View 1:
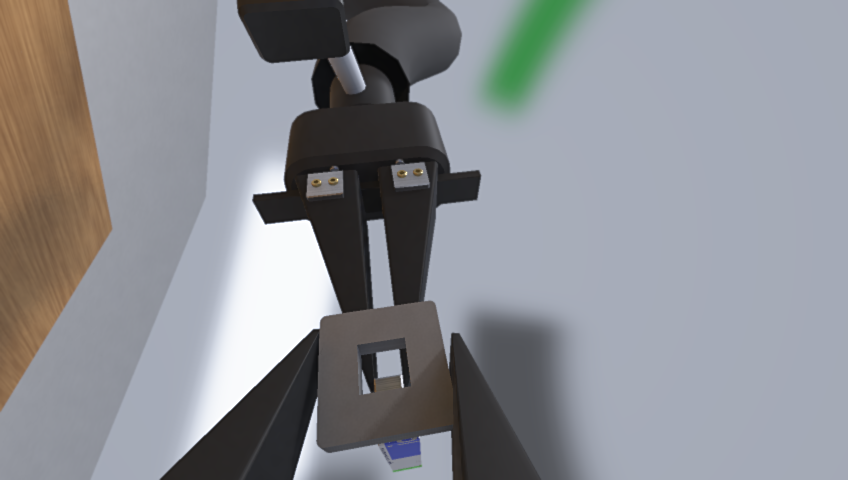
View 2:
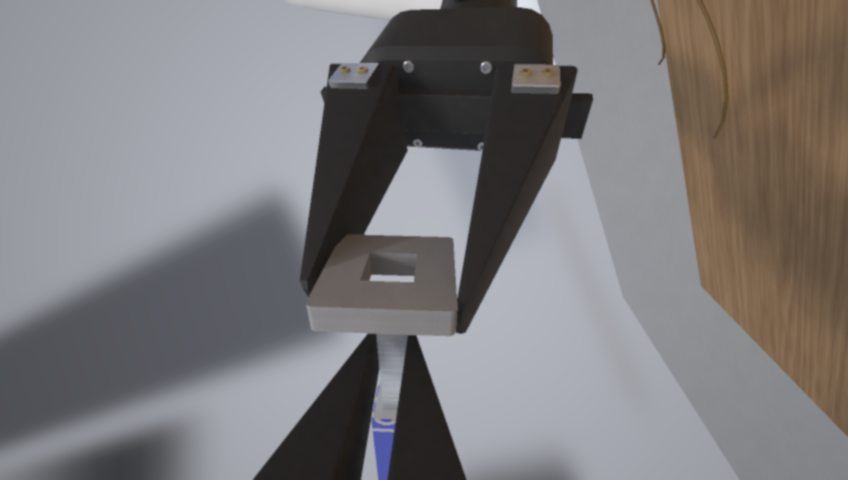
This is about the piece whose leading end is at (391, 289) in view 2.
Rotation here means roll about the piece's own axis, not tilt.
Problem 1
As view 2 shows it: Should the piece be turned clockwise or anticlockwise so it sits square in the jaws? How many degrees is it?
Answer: 11.0° clockwise
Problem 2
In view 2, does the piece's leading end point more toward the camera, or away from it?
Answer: away
